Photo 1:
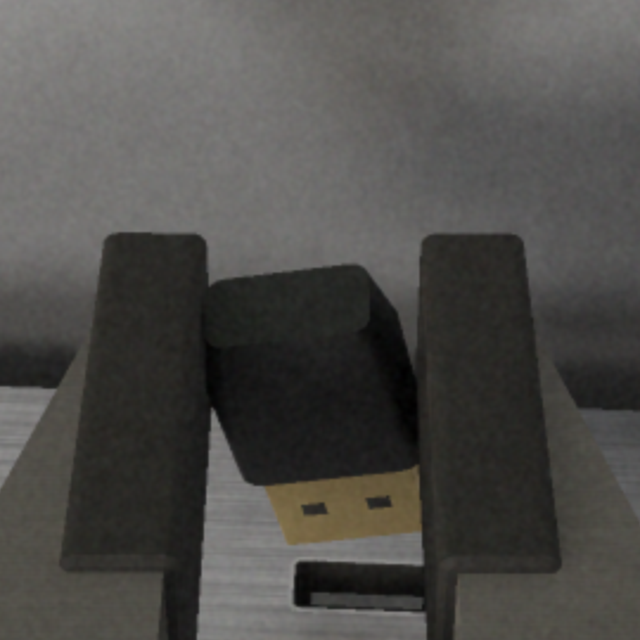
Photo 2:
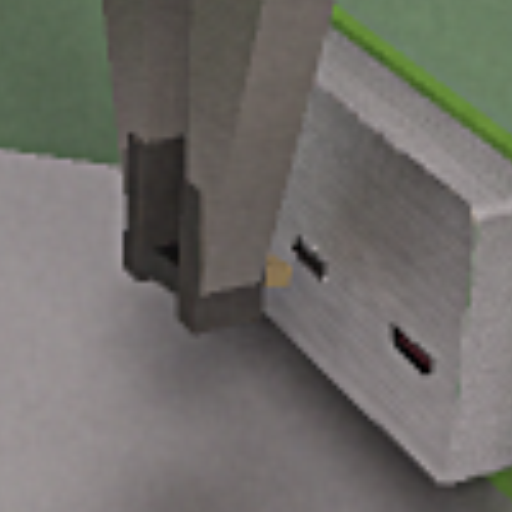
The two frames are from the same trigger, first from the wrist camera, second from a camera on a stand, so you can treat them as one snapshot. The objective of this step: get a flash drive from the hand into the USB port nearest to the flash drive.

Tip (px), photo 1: (357, 515)
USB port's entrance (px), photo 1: (367, 586)
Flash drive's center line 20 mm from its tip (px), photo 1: (314, 387)
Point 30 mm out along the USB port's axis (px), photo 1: (372, 330)
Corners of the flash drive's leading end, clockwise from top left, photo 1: (286, 499), (427, 484), (430, 532), (287, 547)
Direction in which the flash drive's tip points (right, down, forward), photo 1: [0.18, 0.63, 0.76]
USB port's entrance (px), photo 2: (308, 257)
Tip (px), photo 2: (272, 264)
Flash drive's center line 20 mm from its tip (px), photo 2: (204, 270)
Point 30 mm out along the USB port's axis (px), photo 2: (188, 283)
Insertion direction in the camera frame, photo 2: [0.91, -0.10, 0.39]
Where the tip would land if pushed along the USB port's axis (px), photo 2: (311, 256)
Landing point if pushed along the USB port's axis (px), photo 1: (356, 592)
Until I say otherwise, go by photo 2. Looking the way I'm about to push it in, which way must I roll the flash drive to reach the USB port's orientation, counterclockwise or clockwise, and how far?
Clockwise, 2.9°.
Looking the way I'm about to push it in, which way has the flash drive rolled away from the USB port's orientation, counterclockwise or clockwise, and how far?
Counterclockwise, 2.9°.
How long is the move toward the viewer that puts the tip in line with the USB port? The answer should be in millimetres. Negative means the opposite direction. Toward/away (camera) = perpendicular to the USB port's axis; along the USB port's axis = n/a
-1.2
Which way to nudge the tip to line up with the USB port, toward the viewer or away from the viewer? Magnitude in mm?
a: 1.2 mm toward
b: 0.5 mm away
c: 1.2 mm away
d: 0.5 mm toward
c
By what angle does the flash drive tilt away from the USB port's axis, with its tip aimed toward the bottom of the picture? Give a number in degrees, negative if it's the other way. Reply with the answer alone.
5.3
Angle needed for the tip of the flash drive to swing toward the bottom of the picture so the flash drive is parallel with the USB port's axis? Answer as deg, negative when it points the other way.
-5.3
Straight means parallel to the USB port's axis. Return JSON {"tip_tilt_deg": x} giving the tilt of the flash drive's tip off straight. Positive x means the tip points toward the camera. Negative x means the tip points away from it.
{"tip_tilt_deg": -15.6}
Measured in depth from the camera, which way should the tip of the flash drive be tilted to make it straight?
Toward the camera
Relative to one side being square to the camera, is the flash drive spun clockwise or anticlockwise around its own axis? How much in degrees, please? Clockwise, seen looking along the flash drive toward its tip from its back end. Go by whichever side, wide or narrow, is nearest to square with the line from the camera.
Can't tell exactly from this view: probably between 41.0° clockwise and 1.0° anticlockwise. I'd look again from closer, or from another side.
